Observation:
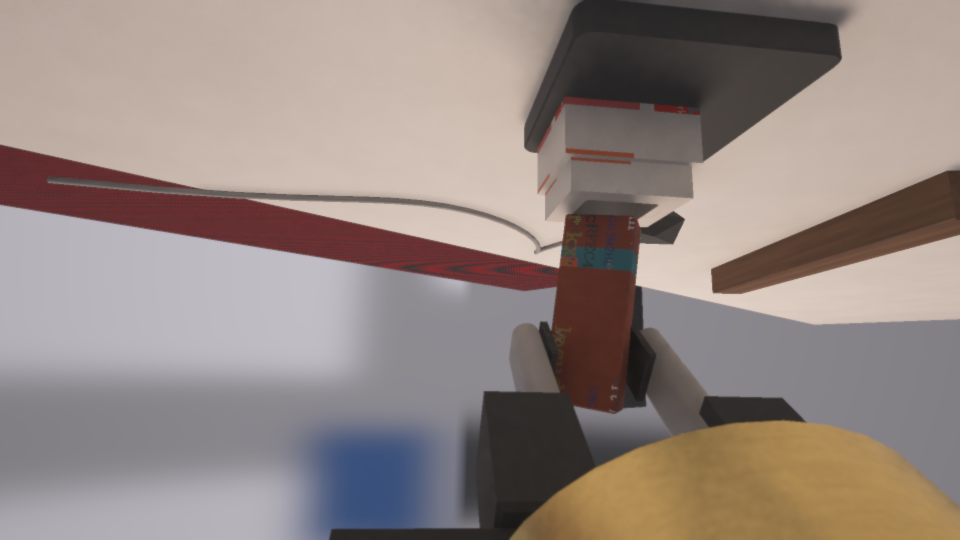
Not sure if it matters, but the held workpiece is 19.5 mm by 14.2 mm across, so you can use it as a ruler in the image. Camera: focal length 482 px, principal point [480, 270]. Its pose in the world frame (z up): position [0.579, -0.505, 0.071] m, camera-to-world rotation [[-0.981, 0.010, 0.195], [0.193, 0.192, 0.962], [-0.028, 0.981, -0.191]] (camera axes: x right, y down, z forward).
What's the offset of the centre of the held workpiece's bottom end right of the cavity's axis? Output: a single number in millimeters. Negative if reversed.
-3

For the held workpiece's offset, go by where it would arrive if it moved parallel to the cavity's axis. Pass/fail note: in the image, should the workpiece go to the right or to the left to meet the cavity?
To the right

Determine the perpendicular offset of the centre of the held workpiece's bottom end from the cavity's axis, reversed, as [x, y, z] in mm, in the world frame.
[-2.4, -2.8, 0.0]

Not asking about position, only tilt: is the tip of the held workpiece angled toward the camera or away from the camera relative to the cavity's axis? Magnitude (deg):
Toward, 0.7°

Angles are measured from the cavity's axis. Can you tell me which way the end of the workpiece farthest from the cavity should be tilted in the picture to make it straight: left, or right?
Right

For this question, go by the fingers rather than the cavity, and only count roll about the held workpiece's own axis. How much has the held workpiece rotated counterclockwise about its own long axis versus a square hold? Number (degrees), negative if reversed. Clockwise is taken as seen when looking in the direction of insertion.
+29.0

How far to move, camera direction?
3 mm toward the camera.

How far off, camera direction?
3 mm too far from the camera.

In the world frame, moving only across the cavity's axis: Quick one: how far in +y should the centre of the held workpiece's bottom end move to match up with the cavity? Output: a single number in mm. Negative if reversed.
-3

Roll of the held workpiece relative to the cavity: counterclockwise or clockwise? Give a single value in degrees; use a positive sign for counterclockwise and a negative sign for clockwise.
+29.2
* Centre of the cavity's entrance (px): [613, 210]
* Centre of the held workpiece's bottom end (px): [603, 221]
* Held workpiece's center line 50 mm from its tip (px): [584, 398]
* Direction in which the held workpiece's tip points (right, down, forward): [0.15, -0.98, 0.15]
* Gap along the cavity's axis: 2 mm
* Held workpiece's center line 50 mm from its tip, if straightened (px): [607, 401]
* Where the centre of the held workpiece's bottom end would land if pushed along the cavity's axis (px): [603, 214]
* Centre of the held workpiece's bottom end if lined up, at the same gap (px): [613, 218]
